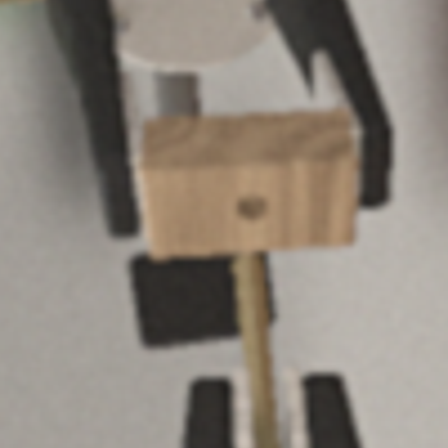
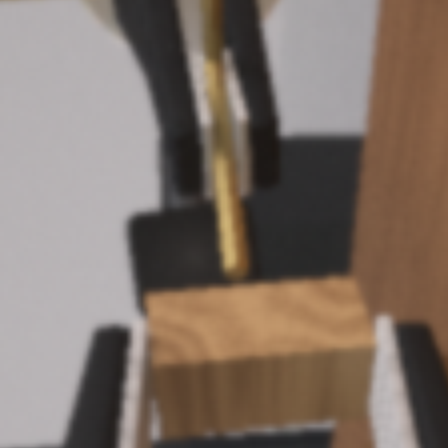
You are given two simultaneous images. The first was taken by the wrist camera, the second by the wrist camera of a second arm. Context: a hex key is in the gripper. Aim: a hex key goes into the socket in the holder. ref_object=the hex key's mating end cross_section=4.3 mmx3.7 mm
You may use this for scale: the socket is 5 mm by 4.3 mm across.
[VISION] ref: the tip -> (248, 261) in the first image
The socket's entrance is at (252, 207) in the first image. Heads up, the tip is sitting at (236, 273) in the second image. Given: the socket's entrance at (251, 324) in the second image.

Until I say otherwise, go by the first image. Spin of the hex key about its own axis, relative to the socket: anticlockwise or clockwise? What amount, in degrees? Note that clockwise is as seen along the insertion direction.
Can't tell exactly from this view: somewhere between 38° clockwise and 3° anticlockwise. I'd look again from closer, or from another side.
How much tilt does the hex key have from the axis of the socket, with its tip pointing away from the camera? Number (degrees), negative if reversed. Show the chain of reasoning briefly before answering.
Tip at (248, 261)
20 mm back along its center line: (260, 382)
If it were straight, that would be at (253, 353)
The difference has a component of 34.4 px further from the camera
At about 5.94 px/mm, that's 34.4 / 5.94 = 5.8 mm
Its tail end leans asin(5.8 / 20) = 17° that way, so its tip points nearer to the camera
Answer: -17
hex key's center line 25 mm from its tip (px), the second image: (224, 157)
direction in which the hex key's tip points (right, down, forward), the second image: [0.10, 0.87, -0.48]
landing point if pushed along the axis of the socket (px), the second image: (246, 317)
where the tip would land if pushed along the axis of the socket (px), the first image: (246, 216)
